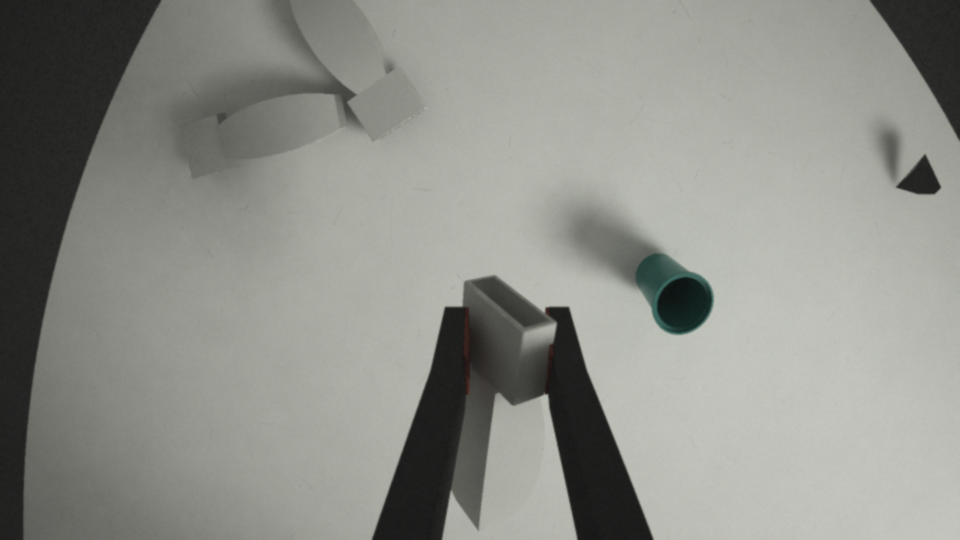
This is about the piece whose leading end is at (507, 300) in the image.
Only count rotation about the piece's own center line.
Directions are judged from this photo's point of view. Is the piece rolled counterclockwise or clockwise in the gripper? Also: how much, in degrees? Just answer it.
32° counterclockwise
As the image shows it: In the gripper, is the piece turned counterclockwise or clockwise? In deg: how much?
32° counterclockwise
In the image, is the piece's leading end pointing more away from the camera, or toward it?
Toward
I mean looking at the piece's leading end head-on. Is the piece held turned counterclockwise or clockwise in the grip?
Counterclockwise
